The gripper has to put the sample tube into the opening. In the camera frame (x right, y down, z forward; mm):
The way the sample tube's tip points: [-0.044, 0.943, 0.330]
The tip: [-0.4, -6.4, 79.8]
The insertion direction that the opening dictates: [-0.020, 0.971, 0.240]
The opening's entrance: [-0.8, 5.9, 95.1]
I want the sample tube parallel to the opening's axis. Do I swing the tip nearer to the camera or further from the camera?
nearer
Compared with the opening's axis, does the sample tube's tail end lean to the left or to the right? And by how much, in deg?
right, 1°
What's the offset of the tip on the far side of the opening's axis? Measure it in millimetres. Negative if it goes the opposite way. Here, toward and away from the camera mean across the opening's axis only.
-12.0
